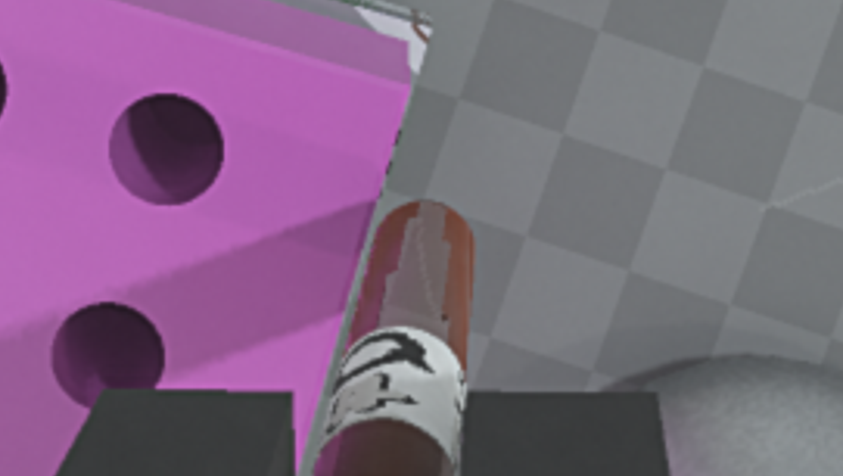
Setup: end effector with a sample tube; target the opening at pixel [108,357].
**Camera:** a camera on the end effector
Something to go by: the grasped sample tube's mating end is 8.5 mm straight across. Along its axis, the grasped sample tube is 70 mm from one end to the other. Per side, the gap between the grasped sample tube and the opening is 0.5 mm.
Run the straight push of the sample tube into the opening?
No. Swing the sample tube's rear end 4° right and 4° up in the image, pivoting on its tip. Shift the sample tube 26.5 mm left and 10.2 mm down in the image. Then push it straight in.
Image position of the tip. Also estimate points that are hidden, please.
(424, 247)
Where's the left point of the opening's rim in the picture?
(50, 358)
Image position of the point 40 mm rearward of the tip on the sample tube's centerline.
(395, 418)
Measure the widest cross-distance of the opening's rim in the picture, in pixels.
115 px
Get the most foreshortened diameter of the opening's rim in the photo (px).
109 px
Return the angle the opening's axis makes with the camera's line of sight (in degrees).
16°
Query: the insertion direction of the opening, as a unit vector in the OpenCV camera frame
[-0.06, -0.15, 0.99]
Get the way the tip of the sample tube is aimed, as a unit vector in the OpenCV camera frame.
[0.00, -0.22, 0.98]
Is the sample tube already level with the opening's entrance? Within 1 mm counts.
no
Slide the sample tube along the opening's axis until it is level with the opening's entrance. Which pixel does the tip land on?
(423, 234)
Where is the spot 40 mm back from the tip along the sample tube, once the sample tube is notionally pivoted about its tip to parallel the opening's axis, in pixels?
(433, 378)
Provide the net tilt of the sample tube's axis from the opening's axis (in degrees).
5°
